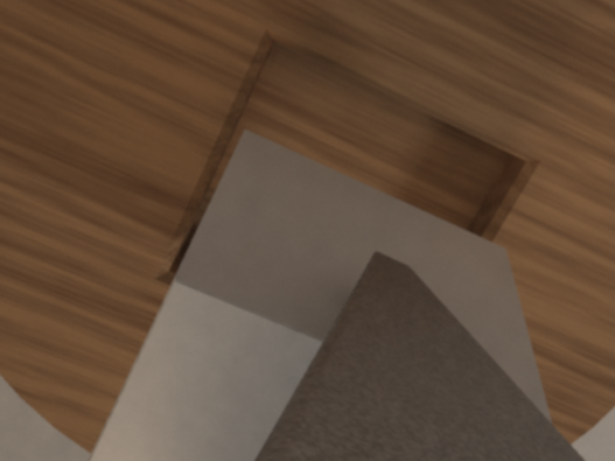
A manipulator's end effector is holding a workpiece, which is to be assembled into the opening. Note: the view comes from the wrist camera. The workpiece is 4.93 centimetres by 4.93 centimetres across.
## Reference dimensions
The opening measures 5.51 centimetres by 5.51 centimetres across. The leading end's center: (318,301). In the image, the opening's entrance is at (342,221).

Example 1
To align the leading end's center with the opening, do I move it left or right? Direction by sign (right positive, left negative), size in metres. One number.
0.0020
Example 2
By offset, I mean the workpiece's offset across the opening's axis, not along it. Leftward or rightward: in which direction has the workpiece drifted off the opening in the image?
Leftward
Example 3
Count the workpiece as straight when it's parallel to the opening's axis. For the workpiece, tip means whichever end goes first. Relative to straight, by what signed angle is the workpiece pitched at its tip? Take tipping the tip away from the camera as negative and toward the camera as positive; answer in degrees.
+2°
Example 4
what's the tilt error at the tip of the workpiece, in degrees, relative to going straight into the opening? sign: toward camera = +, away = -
+2°
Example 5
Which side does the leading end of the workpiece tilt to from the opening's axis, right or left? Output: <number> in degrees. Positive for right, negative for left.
-1
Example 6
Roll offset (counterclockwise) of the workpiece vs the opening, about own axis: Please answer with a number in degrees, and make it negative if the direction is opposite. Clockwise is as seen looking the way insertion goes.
-1
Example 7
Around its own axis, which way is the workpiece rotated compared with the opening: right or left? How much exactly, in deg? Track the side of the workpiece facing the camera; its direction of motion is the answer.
1° right
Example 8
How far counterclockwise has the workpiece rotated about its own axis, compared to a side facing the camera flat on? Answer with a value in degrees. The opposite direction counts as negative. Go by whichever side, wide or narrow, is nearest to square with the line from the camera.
-18
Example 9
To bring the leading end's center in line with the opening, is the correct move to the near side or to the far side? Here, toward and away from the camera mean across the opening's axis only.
Near side
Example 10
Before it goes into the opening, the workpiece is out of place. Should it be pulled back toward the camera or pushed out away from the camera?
Pulled back
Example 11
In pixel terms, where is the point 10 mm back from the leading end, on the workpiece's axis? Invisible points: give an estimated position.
(313,334)
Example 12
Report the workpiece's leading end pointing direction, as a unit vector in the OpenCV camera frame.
[-0.02, -0.39, 0.92]
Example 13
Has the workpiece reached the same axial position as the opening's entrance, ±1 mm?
No
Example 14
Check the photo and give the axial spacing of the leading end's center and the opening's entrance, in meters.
0.0220
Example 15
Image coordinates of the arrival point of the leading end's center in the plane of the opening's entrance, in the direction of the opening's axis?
(328,245)
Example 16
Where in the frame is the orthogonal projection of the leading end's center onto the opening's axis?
(334,274)
